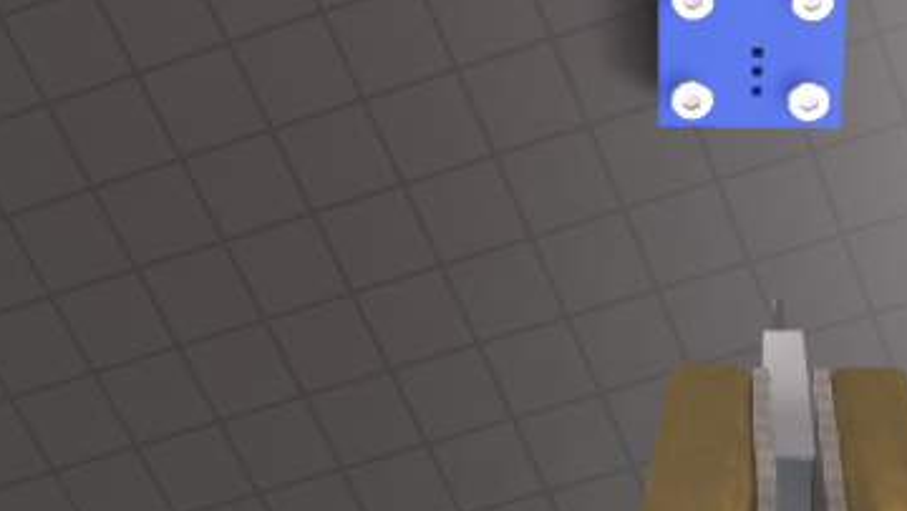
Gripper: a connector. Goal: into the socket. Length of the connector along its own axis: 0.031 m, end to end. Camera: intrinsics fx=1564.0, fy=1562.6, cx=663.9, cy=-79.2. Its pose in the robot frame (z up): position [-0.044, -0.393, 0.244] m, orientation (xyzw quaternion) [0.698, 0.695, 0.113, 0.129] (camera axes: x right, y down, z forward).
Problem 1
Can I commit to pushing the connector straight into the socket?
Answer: Yes. It's lined up and straight, so push it straight in.
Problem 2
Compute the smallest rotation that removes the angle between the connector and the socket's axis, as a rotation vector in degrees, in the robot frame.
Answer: [0, 0, 0]
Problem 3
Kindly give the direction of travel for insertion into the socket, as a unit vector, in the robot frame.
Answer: [0.00, 0.00, -1.00]
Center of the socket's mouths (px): [756, 71]
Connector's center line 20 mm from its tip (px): [786, 434]
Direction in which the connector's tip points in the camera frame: [0.02, -0.34, 0.94]
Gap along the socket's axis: 72.2 mm
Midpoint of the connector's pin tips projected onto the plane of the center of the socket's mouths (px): [756, 71]
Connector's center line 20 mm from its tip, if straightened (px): [786, 434]
